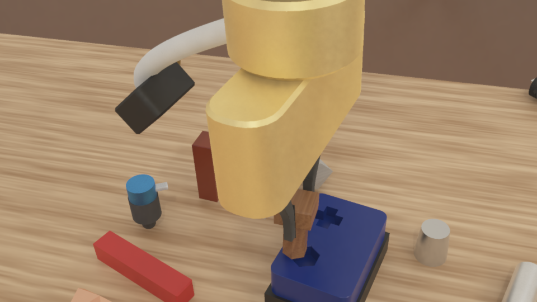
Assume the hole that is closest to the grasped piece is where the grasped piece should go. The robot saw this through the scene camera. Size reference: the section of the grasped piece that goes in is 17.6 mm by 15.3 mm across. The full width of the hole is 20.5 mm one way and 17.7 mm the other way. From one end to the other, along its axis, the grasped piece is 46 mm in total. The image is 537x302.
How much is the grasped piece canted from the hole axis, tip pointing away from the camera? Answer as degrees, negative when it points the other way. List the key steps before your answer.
Tip at (294, 251)
30 mm back along its center line: (296, 218)
If it were straight, that would be at (294, 221)
The difference has a component of 2.8 px farther from the camera
At about 1.06 px/mm, that's 2.8 / 1.06 = 2.6 mm
Its tail end leans asin(2.6 / 30) = 5° that way, so its tip points closer to the camera
Answer: -5

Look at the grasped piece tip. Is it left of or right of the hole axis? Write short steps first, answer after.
Tip at (294, 251), hole at (305, 256)
Gap along the axis ≈ 0.9 mm
Pushed straight in, it lands at (294, 252)
Its miss has a component of 10.5 px left
Scale that way ≈ 1.43 px/mm
Offset = 10.5 / 1.43 = 7.3 mm
Answer: Left

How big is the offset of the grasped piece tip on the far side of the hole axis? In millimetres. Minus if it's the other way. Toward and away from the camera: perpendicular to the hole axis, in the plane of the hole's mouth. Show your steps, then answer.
Tip at (294, 251), hole at (305, 256)
Gap along the axis ≈ 0.9 mm
Pushed straight in, it lands at (294, 252)
Its miss has a component of 3.6 px farther from the camera
Scale that way ≈ 1.09 px/mm
Offset = 3.6 / 1.09 = 3.3 mm
Answer: +3.3

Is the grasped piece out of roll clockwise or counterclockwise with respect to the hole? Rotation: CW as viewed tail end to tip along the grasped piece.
Counterclockwise

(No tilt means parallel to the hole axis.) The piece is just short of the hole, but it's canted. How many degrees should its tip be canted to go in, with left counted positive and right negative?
-2°
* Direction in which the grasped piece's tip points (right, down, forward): [-0.01, 0.84, 0.55]
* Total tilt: 6 degrees
